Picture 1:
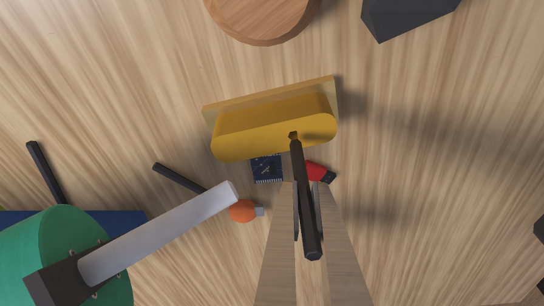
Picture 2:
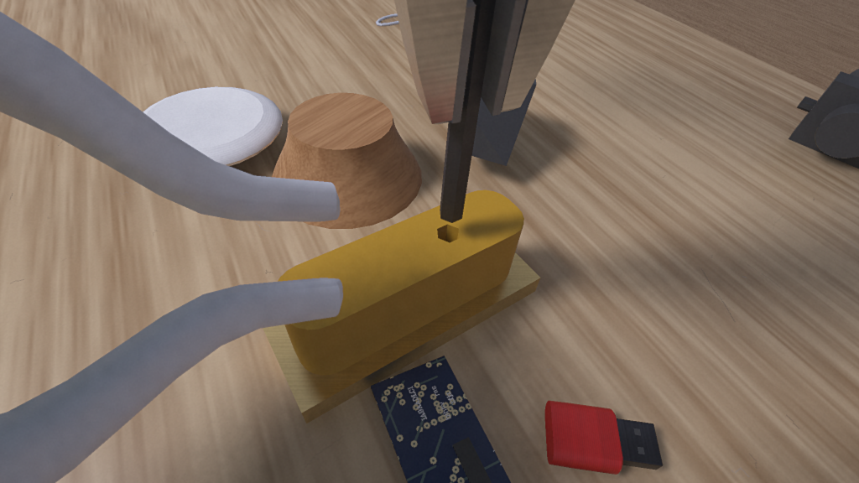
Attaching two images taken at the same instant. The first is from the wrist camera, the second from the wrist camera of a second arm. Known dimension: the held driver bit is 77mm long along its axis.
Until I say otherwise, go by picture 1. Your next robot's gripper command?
It's lined up and straight, so guide it straight in.
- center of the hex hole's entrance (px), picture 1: (294, 135)
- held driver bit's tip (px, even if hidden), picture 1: (295, 143)
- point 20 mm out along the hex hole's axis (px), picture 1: (297, 155)
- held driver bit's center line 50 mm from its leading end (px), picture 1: (305, 205)
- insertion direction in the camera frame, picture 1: [-0.03, -0.63, 0.77]
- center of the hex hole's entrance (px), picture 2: (448, 233)
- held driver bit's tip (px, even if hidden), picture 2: (450, 215)
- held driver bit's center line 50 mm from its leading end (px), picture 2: (471, 52)
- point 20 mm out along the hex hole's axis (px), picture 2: (454, 185)
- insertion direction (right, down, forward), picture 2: [-0.05, 0.67, 0.74]
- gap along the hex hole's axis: 8 mm
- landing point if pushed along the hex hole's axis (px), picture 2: (448, 233)
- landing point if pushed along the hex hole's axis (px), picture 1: (294, 135)
